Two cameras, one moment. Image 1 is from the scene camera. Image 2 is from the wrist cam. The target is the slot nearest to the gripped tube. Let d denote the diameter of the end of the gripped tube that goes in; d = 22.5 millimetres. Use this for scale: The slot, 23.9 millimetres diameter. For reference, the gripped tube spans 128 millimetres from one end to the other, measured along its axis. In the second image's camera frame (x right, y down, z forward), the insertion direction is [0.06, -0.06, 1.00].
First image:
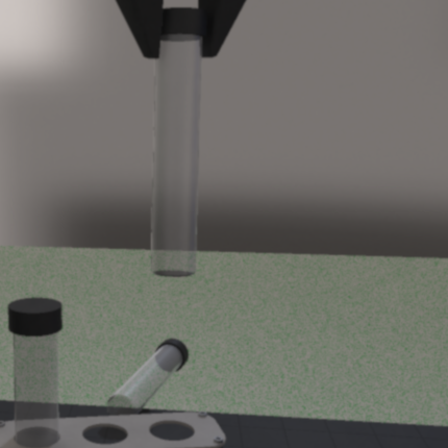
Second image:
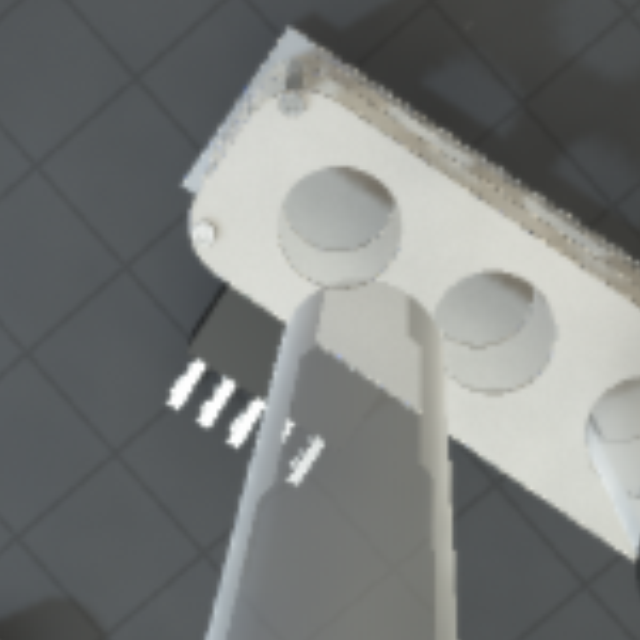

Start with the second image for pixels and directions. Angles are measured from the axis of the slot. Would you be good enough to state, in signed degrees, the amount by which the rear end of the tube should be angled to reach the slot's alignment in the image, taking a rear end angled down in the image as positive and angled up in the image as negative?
-3°
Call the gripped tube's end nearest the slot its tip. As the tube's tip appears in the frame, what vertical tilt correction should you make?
Tip tilted down
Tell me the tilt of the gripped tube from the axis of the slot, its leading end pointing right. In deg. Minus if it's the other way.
+3
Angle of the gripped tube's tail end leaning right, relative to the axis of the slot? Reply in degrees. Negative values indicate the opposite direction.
-3
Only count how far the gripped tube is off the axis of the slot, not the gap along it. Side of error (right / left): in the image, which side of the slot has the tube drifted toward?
Right
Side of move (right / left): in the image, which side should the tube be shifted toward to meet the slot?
Left
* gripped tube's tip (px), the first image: [172, 273]
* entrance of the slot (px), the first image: [171, 430]
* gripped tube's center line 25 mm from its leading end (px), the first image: [174, 223]
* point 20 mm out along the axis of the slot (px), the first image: [172, 394]
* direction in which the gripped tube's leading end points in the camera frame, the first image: [-0.01, 0.99, 0.11]
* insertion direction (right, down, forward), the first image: [0.00, 0.98, 0.19]
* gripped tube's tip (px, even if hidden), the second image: [362, 355]
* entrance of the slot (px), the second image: [339, 228]
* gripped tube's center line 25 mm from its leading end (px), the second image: [355, 424]
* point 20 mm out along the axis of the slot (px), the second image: [340, 251]
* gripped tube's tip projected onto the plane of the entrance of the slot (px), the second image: [351, 225]
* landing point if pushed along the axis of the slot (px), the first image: [169, 431]
